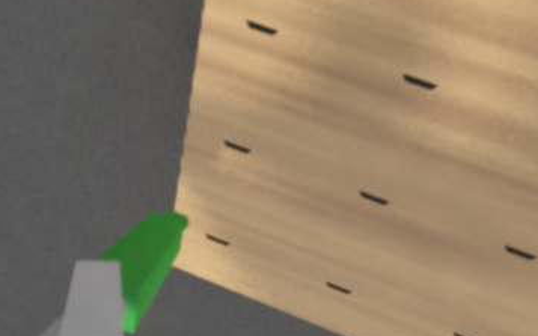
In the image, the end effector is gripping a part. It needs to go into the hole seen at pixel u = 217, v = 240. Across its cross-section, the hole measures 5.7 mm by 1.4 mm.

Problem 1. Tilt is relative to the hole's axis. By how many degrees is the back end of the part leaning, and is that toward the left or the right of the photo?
5.0°, toward the left.

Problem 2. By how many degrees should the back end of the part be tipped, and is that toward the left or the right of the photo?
5.0°, toward the right.

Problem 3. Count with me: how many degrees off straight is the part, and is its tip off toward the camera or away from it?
10.4 degrees, away from the camera.

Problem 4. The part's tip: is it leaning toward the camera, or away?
away

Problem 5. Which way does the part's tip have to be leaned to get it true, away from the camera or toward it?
Toward

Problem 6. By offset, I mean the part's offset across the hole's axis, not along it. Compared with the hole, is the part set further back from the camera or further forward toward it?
Further forward

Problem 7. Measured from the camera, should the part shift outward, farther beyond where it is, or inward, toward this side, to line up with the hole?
Outward

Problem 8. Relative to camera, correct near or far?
Far
